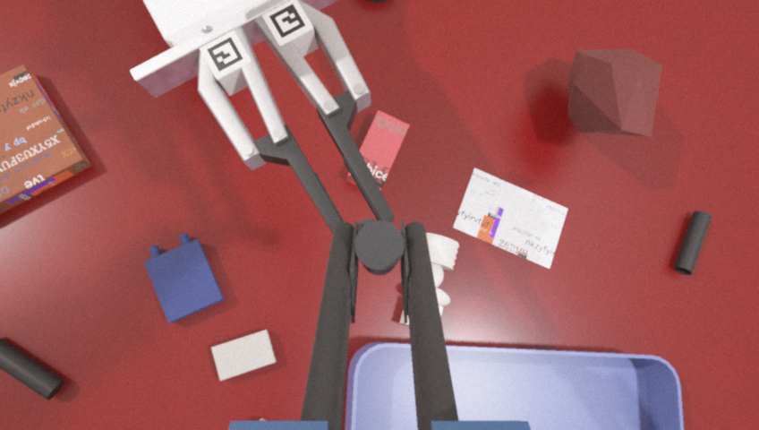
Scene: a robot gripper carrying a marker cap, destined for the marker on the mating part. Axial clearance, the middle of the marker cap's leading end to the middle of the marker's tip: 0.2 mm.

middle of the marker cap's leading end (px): (379, 257)
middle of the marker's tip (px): (367, 227)
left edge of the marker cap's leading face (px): (361, 257)
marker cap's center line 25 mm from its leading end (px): (379, 252)
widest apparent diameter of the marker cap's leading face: 37 px
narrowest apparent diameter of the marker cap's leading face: 36 px
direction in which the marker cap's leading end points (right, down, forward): [0.00, 0.14, 0.99]
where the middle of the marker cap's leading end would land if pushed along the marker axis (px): (379, 257)

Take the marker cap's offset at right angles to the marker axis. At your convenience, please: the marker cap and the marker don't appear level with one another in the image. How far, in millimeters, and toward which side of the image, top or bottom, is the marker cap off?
Toward the bottom, 11.7 mm

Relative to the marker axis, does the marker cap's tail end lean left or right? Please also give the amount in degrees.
0°

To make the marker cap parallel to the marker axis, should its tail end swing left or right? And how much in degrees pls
0°
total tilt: 0°
